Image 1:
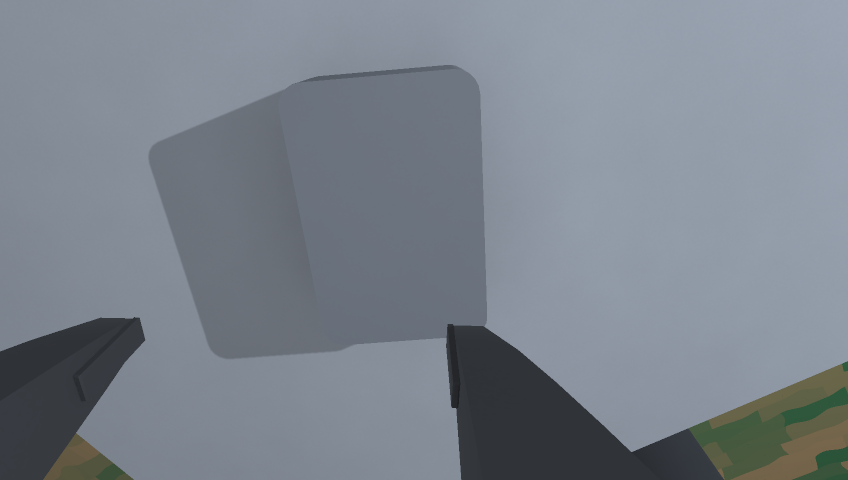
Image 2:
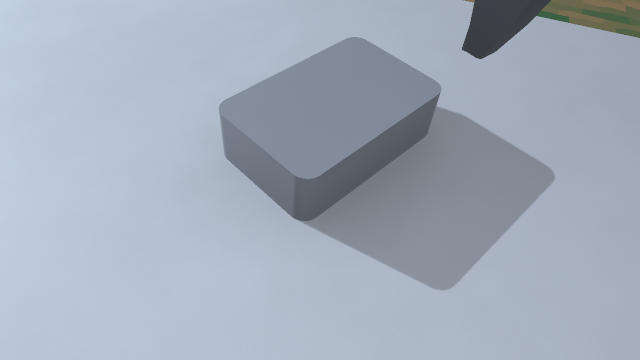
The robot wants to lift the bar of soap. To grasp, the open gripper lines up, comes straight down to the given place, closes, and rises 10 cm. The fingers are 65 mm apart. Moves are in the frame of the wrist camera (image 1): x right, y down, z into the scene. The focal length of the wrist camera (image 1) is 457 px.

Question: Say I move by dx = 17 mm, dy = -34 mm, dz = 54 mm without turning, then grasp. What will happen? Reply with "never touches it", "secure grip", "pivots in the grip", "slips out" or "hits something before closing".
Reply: secure grip
